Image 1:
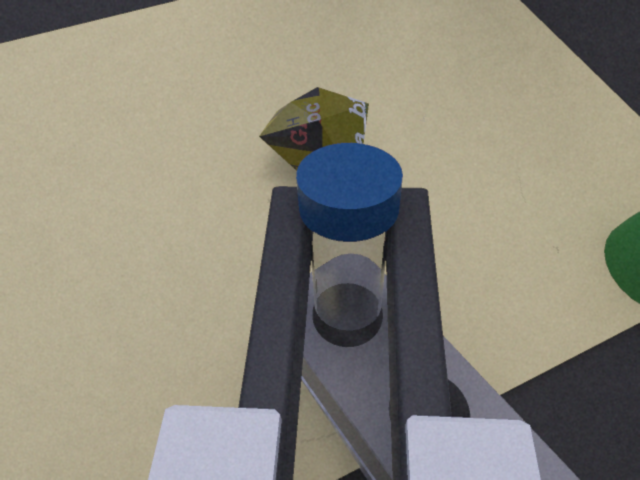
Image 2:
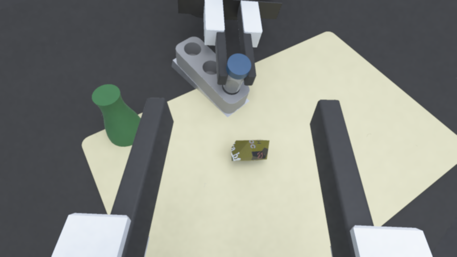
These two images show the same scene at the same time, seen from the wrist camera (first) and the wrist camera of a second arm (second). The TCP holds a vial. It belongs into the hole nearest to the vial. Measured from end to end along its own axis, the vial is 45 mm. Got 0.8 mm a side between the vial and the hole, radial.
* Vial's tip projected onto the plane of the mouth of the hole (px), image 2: [231, 87]
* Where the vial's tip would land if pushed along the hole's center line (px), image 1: [347, 311]
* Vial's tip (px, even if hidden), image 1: [347, 304]
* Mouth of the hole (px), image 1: [347, 313]
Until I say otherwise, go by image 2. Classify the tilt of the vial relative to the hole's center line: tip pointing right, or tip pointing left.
Left
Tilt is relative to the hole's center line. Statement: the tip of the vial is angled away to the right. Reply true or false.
false
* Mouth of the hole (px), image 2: [231, 87]
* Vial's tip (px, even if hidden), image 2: [231, 85]
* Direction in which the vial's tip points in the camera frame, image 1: [0.04, 0.70, 0.72]
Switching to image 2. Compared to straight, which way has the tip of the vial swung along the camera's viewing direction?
Away from the camera
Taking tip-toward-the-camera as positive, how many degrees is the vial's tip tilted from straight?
-9 degrees
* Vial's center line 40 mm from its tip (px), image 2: [238, 67]
